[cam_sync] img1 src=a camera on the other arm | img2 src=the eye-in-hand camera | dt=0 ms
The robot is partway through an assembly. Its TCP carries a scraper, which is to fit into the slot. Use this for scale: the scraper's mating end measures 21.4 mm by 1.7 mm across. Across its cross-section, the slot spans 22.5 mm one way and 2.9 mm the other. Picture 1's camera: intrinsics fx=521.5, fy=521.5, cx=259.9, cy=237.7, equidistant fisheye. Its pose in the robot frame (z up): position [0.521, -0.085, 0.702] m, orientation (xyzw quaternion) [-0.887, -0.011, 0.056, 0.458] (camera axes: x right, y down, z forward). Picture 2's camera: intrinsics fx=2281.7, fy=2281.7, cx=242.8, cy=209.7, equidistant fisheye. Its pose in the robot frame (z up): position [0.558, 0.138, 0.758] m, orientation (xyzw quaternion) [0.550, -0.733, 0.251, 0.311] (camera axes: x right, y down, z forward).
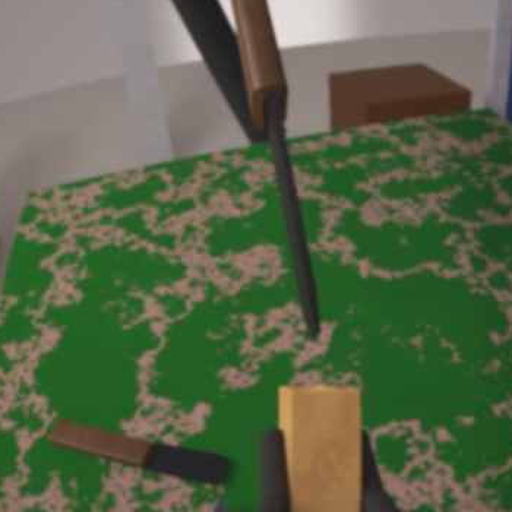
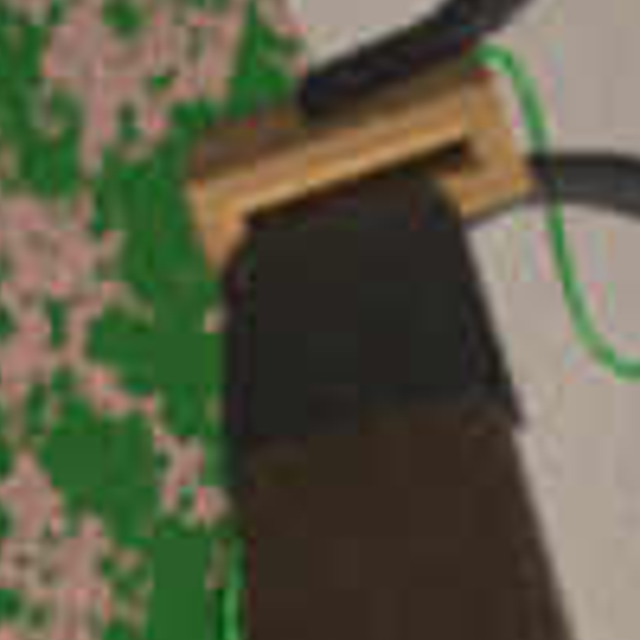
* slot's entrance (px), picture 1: [314, 387]
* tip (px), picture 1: [314, 336]
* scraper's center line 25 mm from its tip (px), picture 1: [292, 219]
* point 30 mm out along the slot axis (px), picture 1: [311, 239]
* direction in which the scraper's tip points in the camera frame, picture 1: [0.17, 0.95, -0.25]
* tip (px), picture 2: [334, 211]
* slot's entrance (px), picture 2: [356, 188]
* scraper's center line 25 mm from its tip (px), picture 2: [352, 319]
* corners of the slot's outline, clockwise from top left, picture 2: [238, 214], [465, 135], [474, 163], [248, 242]
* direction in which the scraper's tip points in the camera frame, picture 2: [-0.02, -0.34, 0.94]
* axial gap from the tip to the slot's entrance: 10.4 mm
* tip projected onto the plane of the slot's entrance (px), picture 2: [333, 190]
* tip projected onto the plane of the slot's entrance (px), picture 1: [315, 387]

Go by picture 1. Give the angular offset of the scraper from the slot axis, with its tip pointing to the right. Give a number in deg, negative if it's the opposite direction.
9.4

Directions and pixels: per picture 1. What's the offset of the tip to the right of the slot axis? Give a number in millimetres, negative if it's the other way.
0.3

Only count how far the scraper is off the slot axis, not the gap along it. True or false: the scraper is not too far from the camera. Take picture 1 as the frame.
False

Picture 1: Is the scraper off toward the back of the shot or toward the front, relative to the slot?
Toward the back
